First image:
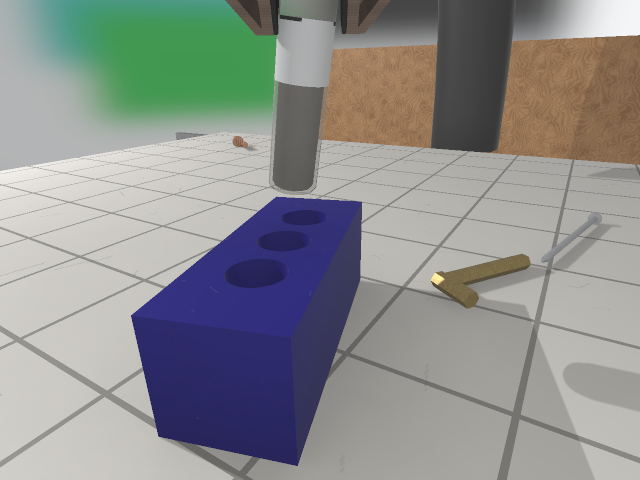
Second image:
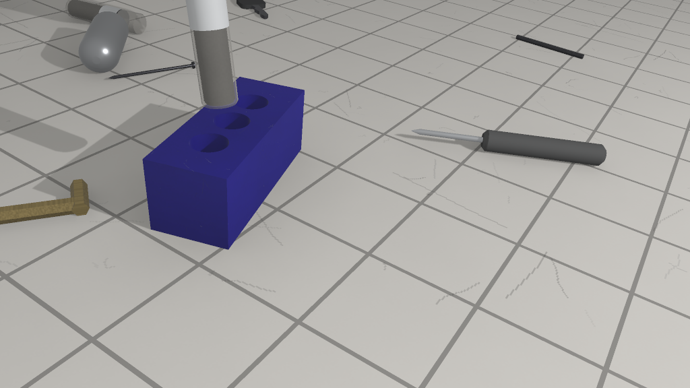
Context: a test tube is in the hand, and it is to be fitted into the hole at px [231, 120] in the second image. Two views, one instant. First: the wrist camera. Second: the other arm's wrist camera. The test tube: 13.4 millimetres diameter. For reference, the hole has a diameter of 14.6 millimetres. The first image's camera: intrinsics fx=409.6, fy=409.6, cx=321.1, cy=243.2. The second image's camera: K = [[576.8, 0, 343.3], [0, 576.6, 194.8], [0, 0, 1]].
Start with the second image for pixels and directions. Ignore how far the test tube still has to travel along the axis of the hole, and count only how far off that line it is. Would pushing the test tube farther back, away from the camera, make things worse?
No
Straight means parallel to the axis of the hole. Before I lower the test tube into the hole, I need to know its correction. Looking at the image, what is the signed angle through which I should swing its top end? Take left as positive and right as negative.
-6°
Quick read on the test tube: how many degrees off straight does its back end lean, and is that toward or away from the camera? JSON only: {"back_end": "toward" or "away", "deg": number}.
{"back_end": "away", "deg": 8}
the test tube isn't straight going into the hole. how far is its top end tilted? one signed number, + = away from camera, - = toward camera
+8°
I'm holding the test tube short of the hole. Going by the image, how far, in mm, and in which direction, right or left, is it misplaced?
4.1 mm, left
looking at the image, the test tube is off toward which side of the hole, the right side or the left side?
the left side
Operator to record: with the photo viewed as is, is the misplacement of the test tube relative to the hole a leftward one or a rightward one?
Leftward
